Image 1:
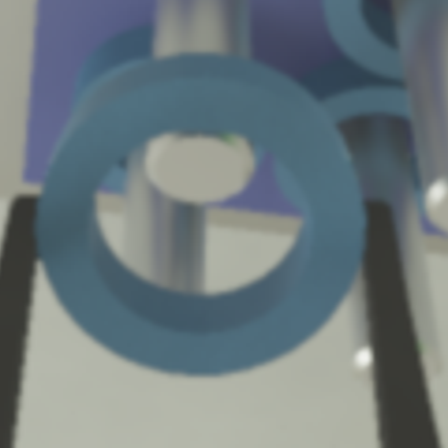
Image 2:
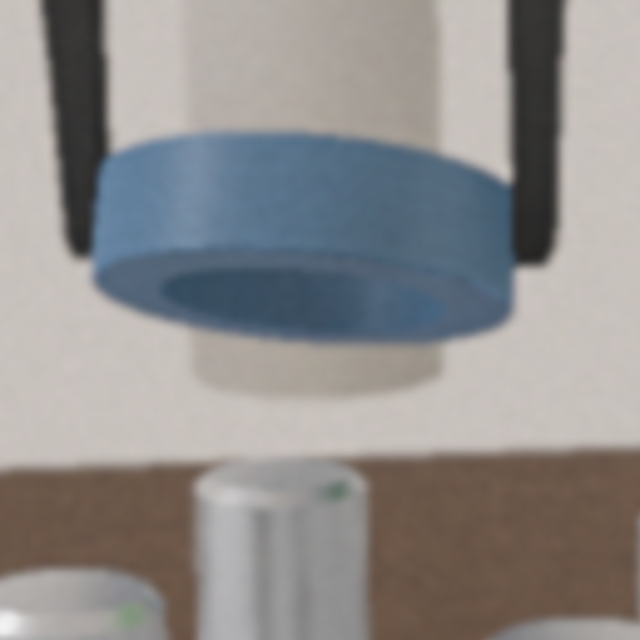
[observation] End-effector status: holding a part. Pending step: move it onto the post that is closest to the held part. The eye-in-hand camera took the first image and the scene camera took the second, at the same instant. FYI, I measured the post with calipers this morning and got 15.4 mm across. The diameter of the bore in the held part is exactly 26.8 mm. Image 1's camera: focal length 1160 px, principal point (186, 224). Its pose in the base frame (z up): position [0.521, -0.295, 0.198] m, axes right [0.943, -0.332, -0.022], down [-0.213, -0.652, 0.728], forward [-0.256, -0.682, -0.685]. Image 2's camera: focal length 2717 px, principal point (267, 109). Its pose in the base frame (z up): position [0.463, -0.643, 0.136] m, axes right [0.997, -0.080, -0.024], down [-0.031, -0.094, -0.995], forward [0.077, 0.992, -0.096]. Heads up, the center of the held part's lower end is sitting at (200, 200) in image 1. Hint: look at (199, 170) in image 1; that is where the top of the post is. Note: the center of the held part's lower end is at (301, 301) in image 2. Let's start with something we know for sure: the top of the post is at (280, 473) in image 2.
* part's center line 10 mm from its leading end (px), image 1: (200, 233)
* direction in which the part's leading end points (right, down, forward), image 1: [0.01, -0.41, 0.91]
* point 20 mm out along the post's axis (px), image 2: (274, 253)
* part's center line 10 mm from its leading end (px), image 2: (309, 197)
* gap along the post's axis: 14.2 mm
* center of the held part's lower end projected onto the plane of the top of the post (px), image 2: (305, 452)
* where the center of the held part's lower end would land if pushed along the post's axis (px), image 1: (201, 126)
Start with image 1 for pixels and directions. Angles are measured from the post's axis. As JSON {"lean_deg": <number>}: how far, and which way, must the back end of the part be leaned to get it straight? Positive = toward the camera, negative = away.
{"lean_deg": -22.6}
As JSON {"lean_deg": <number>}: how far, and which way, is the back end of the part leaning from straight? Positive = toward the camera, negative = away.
{"lean_deg": 22.6}
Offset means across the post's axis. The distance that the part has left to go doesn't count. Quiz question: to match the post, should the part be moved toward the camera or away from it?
Away from it
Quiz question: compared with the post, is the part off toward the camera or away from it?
Toward it
